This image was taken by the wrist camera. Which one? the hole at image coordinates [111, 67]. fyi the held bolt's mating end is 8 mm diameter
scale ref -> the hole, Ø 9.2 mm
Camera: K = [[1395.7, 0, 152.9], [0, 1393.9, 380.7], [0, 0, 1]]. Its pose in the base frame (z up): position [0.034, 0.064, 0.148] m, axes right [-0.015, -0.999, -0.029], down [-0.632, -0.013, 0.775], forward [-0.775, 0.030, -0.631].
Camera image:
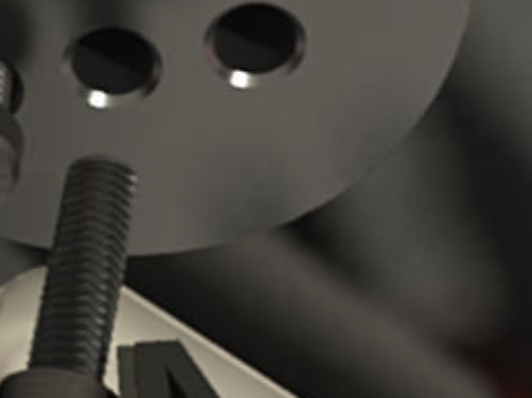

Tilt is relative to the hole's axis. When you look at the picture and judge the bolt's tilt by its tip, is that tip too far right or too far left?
The tip is too far right.
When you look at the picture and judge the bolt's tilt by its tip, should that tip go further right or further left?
The tip should go further left.
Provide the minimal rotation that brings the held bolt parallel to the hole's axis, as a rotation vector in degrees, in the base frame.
[6, 9, 0]
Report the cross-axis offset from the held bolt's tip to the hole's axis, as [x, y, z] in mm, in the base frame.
[6.5, -0.7, 0.0]
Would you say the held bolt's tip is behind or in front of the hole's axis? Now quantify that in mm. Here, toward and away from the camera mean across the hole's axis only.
Behind, 7 mm
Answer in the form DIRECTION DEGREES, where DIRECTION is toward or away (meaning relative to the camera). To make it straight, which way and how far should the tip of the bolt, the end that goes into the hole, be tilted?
away 10
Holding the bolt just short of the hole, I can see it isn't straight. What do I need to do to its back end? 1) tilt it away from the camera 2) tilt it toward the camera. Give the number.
2
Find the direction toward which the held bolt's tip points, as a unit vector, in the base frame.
[0.16, -0.11, -0.98]
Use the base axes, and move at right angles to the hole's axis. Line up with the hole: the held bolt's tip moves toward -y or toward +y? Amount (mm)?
-y, 1 mm
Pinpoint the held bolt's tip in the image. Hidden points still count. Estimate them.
x=103, y=176
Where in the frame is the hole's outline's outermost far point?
x=109, y=100
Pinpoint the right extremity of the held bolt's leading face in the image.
x=138, y=182
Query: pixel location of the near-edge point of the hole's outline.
x=114, y=32
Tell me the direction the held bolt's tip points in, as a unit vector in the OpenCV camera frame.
[0.13, -0.86, 0.49]
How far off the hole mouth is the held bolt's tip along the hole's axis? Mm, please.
10 mm
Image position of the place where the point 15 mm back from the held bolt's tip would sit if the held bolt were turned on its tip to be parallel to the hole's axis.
x=95, y=279
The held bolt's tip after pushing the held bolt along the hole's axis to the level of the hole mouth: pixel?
x=108, y=114
